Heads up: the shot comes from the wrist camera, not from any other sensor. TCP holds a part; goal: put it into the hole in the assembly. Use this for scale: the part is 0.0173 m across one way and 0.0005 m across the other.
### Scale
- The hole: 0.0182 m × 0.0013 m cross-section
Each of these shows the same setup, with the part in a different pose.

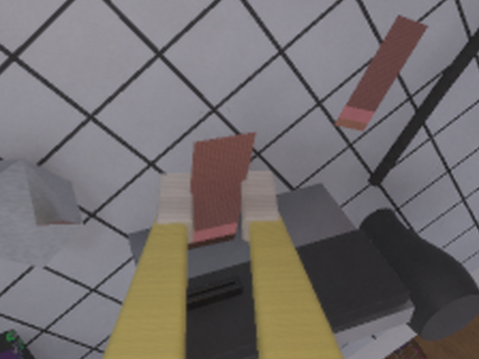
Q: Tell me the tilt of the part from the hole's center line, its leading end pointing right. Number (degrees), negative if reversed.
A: -6
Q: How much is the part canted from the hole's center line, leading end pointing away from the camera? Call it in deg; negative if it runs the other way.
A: 9
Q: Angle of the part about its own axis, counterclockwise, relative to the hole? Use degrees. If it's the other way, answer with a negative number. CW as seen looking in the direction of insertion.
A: -1
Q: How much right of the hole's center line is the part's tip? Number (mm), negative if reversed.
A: 0.1
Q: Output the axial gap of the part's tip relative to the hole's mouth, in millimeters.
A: 24.5 mm

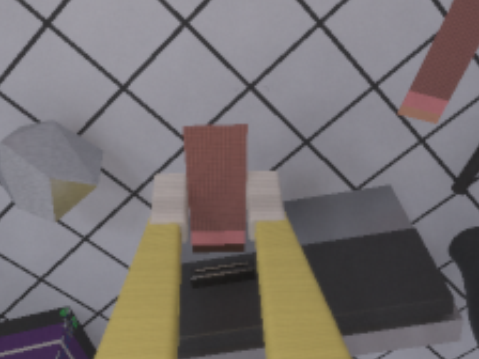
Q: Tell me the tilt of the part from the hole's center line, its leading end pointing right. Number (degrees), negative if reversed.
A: -7
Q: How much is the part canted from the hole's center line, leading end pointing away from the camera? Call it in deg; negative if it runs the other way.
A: 10
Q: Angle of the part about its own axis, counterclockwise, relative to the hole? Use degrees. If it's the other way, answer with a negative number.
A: -2
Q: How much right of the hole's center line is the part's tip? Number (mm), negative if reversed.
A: 0.3
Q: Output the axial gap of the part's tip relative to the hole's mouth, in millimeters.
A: 9.0 mm

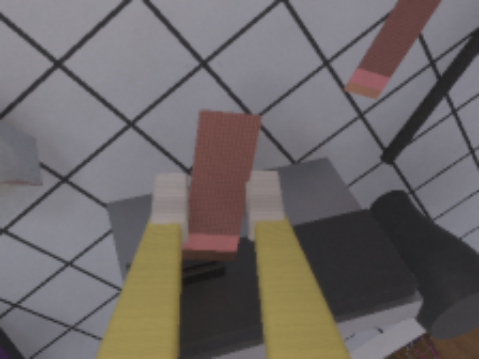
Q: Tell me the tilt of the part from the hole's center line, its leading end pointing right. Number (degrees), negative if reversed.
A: -9
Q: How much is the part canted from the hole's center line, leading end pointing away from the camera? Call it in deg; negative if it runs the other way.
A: -12
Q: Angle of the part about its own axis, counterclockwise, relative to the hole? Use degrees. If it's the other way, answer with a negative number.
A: -12
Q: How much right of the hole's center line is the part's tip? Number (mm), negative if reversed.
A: 6.1
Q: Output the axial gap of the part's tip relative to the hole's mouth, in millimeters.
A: 1.9 mm
